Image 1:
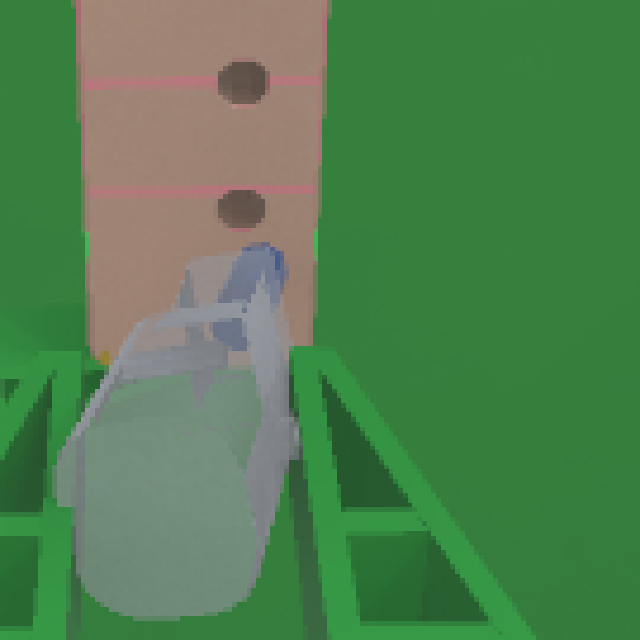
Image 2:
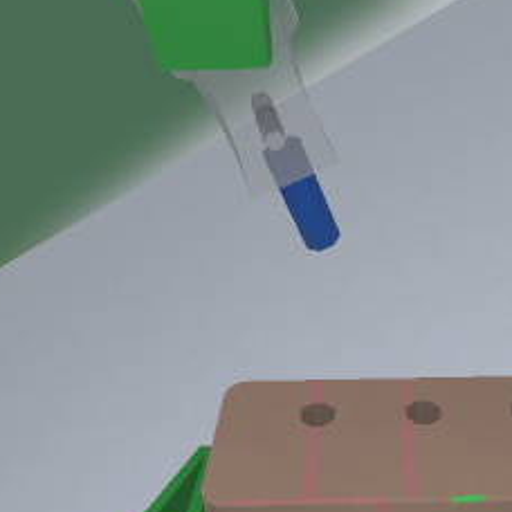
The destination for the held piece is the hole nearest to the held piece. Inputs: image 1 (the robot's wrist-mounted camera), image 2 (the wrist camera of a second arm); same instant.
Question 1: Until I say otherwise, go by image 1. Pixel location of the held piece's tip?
[261, 267]
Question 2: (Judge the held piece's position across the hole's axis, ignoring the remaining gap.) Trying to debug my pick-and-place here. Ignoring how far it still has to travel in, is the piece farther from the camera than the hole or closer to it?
Farther
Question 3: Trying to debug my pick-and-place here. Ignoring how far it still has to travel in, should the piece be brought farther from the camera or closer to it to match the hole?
Closer
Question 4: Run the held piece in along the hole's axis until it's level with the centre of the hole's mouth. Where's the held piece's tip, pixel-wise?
[243, 105]
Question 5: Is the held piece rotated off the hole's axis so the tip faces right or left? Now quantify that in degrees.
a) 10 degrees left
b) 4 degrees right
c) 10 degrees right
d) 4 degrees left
c
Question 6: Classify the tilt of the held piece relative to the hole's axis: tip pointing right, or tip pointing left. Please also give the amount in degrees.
10 degrees right
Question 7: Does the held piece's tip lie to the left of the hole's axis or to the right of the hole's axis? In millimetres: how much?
0.4 mm left
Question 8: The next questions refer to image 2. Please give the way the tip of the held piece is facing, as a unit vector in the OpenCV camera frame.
[0.28, 0.63, 0.73]
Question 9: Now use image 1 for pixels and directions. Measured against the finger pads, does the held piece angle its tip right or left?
right
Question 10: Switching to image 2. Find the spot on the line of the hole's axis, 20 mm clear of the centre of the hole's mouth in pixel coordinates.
[310, 328]
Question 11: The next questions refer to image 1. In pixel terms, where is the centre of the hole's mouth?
[243, 83]
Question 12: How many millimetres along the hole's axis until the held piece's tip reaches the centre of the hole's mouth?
37.9 mm
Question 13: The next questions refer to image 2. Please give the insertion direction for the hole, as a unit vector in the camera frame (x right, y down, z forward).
[0.02, 0.80, 0.60]
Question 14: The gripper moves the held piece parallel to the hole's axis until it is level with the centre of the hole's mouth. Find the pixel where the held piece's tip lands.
[334, 413]
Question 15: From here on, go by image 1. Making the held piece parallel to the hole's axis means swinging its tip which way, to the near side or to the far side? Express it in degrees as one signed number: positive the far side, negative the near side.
-17
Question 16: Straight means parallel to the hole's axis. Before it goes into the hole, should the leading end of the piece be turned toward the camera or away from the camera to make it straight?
toward
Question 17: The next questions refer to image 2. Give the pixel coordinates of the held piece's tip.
[322, 238]
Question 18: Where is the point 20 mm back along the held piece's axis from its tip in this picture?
[276, 136]
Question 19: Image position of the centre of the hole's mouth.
[317, 413]
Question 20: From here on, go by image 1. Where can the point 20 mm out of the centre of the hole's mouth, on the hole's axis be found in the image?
[252, 161]
